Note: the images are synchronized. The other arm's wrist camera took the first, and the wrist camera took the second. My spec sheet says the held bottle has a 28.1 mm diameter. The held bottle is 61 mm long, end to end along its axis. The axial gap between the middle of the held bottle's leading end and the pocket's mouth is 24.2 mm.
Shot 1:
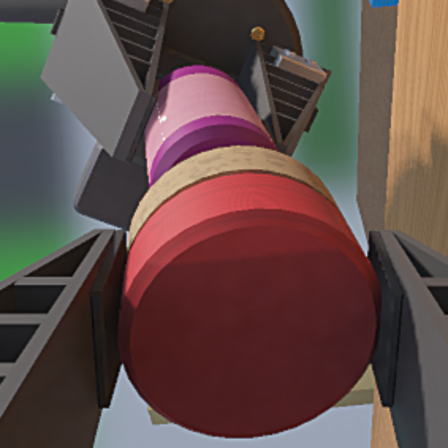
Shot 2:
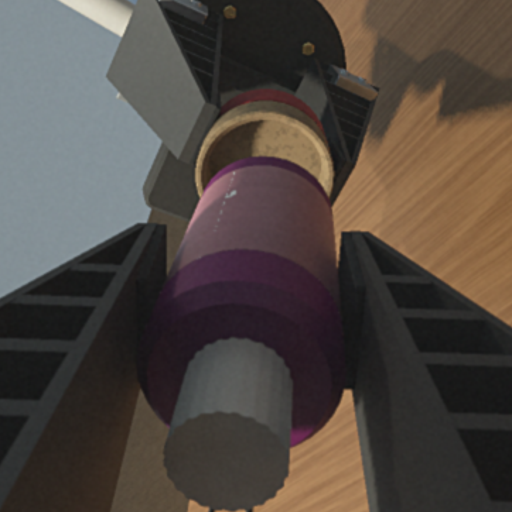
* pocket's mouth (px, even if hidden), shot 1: [237, 245]
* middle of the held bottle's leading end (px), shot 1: [222, 193]
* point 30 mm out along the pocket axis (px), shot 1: [222, 174]
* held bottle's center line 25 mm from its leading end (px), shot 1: [206, 147]
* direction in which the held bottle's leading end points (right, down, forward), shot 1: [0.21, 0.31, -0.93]
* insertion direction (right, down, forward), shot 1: [0.14, 0.29, -0.95]
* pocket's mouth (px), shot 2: [265, 177]
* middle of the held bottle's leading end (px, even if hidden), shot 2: [266, 214]
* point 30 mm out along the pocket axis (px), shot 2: [264, 235]
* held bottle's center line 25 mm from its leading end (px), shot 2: [255, 280]
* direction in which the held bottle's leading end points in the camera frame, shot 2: [0.05, -0.28, 0.96]
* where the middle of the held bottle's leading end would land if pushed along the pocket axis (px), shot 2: [266, 171]
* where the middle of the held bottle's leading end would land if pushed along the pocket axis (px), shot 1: [234, 255]
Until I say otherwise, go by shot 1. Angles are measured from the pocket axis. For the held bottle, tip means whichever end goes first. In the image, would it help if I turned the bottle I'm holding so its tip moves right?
No
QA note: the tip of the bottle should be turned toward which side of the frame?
Left
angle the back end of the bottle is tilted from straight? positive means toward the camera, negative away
+2°
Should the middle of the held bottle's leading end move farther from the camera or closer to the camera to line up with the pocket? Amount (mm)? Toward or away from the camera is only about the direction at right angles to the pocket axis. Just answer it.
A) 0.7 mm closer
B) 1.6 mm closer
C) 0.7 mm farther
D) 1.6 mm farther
B
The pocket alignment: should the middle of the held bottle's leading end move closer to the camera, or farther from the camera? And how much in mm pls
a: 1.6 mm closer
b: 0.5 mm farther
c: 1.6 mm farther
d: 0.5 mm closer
a
